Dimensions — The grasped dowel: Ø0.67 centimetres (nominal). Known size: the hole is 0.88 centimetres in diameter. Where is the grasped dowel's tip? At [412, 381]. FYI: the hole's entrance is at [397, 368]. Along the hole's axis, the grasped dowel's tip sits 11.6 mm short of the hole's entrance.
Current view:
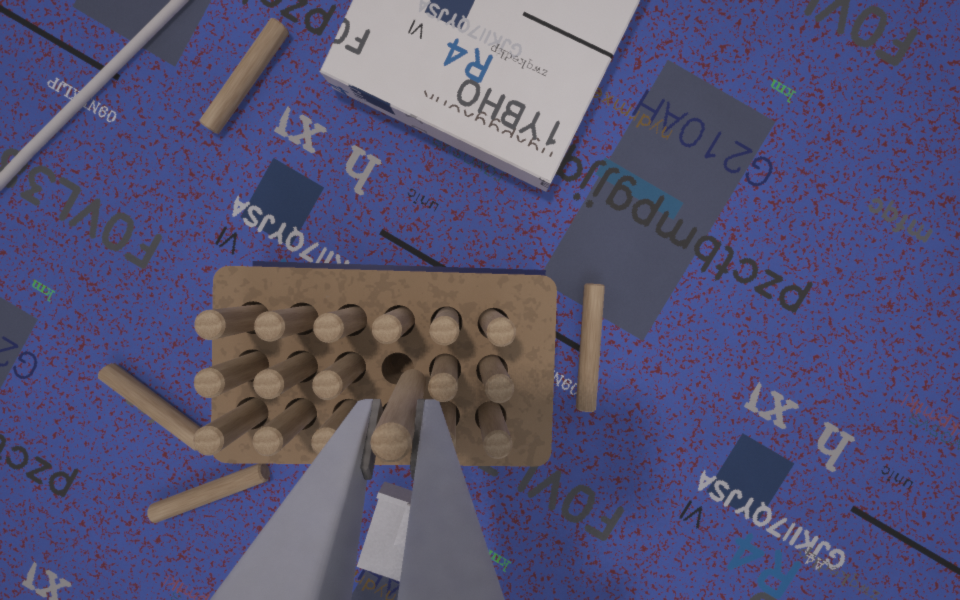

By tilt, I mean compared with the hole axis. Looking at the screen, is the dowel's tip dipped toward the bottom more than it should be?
No

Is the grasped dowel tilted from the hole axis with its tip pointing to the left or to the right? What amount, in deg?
0°

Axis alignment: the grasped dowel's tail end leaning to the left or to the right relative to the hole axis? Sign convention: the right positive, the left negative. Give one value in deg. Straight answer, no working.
0

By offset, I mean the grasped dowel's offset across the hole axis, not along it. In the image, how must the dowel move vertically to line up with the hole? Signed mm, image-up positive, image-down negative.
+1 mm

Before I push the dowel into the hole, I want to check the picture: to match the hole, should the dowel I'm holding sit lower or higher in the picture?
higher

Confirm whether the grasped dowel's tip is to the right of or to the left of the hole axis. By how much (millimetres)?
5 mm right

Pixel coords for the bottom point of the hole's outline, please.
[397, 384]

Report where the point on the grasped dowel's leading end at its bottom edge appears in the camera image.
[412, 392]

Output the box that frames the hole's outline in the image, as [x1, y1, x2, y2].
[381, 352, 413, 384]

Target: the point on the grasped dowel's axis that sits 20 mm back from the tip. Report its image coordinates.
[404, 404]

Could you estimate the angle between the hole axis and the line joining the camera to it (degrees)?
12

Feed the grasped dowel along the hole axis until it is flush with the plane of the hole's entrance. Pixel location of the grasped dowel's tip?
[416, 373]

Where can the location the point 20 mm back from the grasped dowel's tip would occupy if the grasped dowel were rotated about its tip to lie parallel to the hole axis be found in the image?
[404, 401]
